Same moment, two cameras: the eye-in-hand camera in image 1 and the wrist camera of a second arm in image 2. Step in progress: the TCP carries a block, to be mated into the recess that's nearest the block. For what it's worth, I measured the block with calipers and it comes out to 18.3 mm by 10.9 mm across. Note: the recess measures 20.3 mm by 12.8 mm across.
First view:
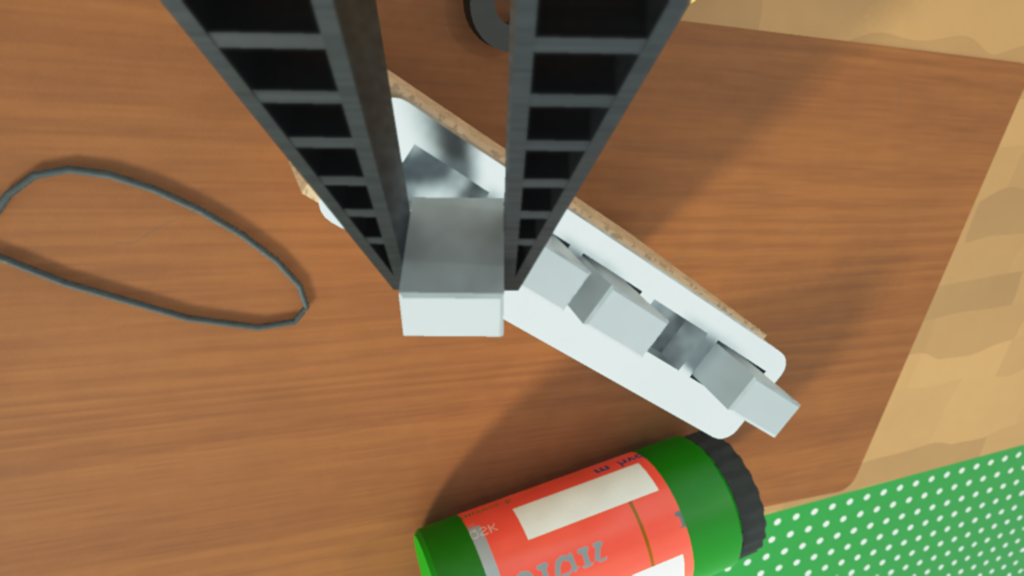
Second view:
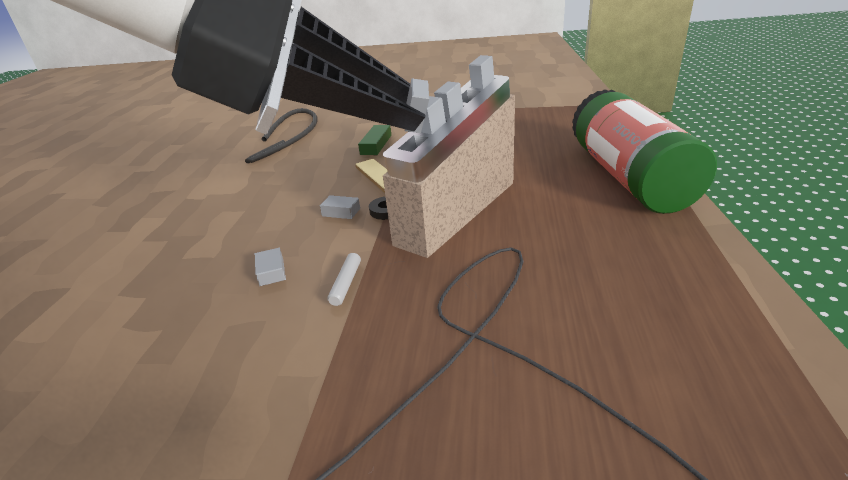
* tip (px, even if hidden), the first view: [458, 216]
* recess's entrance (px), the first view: [437, 192]
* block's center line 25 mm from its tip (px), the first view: [453, 300]
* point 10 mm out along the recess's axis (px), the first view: [444, 204]
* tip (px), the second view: [412, 123]
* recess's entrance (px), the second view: [413, 143]
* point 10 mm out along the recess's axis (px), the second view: [410, 130]
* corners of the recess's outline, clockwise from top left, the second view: [397, 148], [414, 134], [428, 137], [412, 152]
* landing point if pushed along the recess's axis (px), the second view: [415, 140]
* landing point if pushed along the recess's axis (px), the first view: [447, 200]
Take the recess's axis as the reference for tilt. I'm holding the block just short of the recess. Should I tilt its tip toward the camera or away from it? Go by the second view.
Toward the camera.
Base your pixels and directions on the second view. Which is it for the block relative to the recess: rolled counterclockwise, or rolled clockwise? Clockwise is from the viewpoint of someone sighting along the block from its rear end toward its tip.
counterclockwise
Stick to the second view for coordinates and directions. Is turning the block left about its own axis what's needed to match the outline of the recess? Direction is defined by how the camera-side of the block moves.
yes
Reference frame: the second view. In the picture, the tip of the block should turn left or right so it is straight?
right
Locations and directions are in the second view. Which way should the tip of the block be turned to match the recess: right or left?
Right
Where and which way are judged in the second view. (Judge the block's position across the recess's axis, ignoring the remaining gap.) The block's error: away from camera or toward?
Away from the camera.
